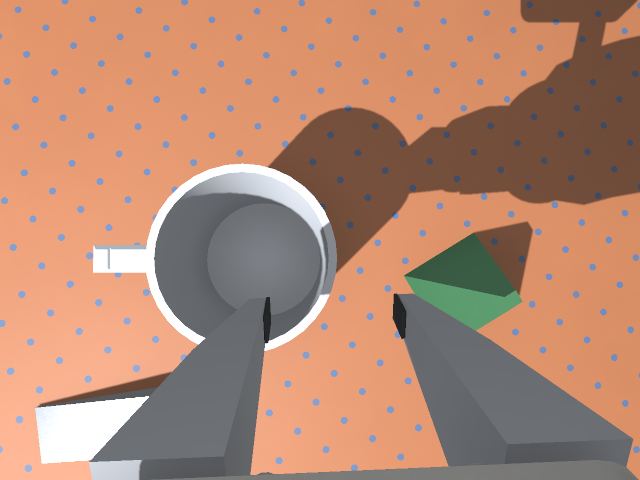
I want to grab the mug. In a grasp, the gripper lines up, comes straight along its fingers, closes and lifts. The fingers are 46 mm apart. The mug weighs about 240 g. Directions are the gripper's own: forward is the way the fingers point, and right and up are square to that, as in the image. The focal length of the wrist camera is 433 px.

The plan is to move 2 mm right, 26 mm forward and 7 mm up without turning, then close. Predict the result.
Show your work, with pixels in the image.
Open fingertips: [277, 266] and [385, 263]
Their height above the table: 93 mm
Way in: clear.
The fingers overlap it by 9 mm from their tips.
Width at the pads: 5 mm
Once gripped, the pads press on it about 10° from head-on.
Weight: about 240 g
Center of mass: [245, 258]
The pads can hold that.
Answer: It's held firmly, and lifts cleanly.

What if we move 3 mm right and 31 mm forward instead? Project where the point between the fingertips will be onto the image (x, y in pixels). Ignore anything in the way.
[334, 276]

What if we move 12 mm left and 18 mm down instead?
[300, 350]

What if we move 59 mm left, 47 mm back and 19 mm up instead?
[112, 327]

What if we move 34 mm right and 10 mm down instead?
[420, 329]

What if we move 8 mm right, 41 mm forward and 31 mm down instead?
[343, 327]

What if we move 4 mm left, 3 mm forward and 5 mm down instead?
[322, 316]

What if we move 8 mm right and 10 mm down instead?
[353, 329]

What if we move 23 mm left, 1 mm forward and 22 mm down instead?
[272, 359]
